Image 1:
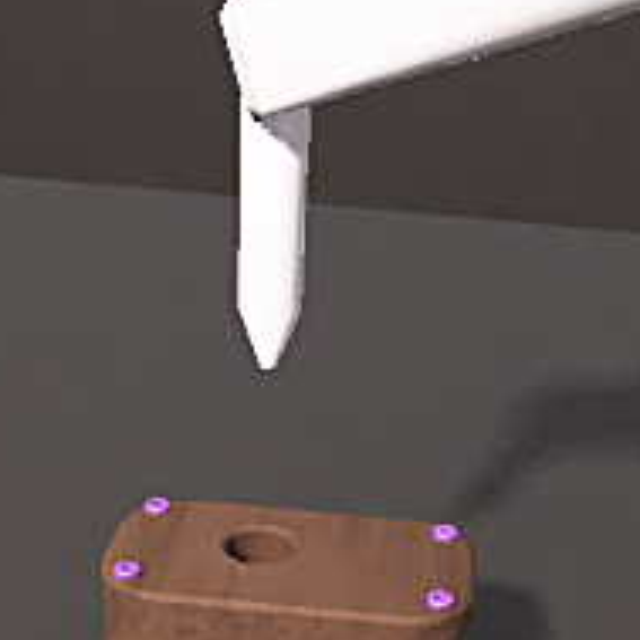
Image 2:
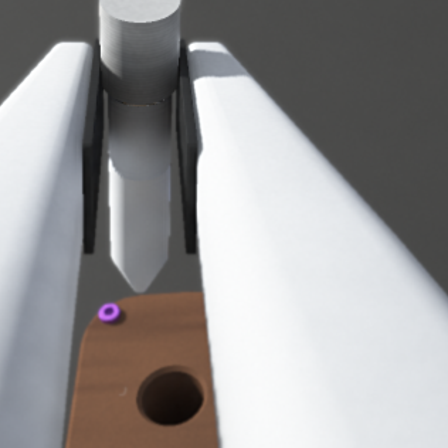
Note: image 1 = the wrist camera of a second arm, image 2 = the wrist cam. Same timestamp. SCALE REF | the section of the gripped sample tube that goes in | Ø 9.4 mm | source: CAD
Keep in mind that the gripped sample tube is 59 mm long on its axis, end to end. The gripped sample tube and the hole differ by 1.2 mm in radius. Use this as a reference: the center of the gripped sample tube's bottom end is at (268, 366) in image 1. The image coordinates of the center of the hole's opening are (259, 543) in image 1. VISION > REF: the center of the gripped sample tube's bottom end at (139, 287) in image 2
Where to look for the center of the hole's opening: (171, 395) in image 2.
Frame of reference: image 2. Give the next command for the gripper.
Swing the gripped sample tube's top 11 degrees to the left and 3 degrees away from the viewer, pivoting on its leading end. Shift the gripped sample tube 0.001 m away from the viewer. Then slide it straight in.
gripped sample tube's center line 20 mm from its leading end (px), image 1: (272, 224)
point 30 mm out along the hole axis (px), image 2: (141, 285)
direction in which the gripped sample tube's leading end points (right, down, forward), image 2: [0.00, 0.82, 0.57]
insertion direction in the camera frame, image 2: [0.19, 0.81, 0.56]
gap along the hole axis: 0.031 m
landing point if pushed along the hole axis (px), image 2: (171, 401)
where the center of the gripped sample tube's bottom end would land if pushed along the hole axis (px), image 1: (266, 544)
